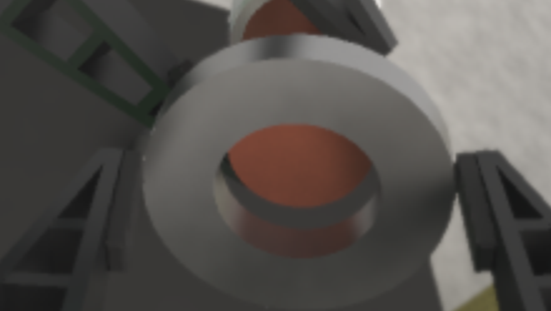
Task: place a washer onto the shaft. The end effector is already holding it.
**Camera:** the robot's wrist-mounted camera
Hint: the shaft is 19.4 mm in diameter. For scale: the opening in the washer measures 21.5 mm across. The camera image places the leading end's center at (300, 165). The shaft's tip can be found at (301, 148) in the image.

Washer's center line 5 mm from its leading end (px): (298, 186)
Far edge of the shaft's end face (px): (299, 206)
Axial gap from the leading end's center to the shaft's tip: 1.0 mm
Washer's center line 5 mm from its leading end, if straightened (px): (300, 186)
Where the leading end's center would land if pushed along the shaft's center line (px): (301, 161)
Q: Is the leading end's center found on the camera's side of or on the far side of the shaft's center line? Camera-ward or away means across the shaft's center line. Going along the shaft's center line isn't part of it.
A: Far side
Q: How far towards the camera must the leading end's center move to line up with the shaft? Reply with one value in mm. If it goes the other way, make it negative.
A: 2.1
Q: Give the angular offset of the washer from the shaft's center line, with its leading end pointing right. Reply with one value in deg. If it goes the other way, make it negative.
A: 3
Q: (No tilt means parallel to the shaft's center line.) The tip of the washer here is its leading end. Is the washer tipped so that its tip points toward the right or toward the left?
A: Its tip points toward the right.
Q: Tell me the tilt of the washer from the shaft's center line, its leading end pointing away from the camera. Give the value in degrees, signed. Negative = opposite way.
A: 0
